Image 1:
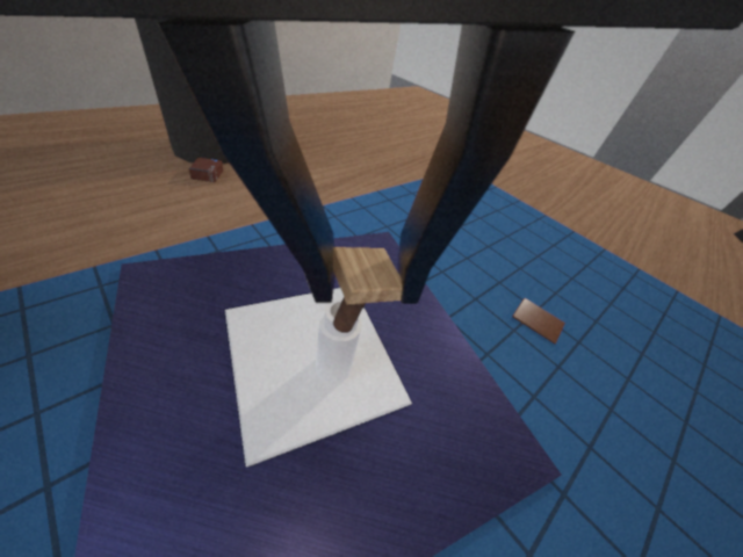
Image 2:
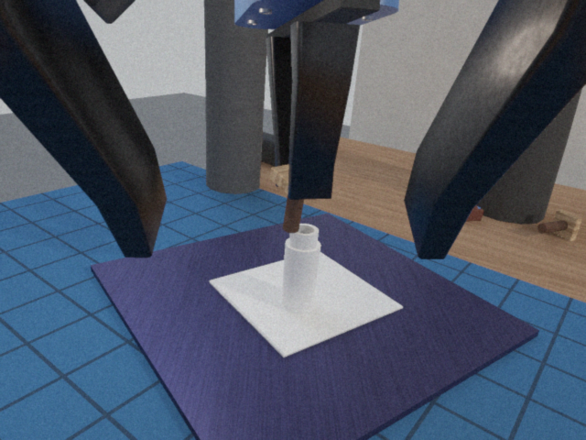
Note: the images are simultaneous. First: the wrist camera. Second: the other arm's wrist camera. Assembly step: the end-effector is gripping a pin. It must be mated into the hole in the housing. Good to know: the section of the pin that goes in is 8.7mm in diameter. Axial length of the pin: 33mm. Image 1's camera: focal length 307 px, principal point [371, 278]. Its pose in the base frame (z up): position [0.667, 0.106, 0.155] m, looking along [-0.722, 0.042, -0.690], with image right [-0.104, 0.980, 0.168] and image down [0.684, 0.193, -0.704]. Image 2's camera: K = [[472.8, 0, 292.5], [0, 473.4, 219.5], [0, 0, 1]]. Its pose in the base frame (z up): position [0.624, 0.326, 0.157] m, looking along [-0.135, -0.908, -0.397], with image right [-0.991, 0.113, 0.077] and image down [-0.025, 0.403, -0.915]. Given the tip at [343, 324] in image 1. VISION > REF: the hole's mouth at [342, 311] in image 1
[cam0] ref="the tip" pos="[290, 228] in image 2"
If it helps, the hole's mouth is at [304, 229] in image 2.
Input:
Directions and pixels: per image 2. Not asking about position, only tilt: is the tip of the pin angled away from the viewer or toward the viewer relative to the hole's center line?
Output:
away

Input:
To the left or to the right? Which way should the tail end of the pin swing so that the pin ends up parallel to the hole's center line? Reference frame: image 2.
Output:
left

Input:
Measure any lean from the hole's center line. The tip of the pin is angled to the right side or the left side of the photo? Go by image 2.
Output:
It is angled to the left side.

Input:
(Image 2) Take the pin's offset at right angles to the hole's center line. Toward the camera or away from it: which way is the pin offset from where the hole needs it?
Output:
Toward

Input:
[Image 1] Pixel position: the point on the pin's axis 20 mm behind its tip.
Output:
[358, 291]

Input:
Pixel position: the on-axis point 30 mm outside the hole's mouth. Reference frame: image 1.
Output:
[351, 257]

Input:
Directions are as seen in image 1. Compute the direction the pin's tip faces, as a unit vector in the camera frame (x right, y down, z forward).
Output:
[-0.34, 0.69, 0.64]

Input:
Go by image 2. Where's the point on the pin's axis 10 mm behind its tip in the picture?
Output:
[293, 212]

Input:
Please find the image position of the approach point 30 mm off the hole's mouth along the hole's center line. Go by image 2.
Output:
[309, 175]

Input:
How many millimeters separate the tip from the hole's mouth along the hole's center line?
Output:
0.9 mm

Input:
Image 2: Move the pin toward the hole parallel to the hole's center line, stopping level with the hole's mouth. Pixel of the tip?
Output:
[290, 230]

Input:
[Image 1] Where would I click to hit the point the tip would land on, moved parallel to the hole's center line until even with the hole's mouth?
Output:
[342, 325]
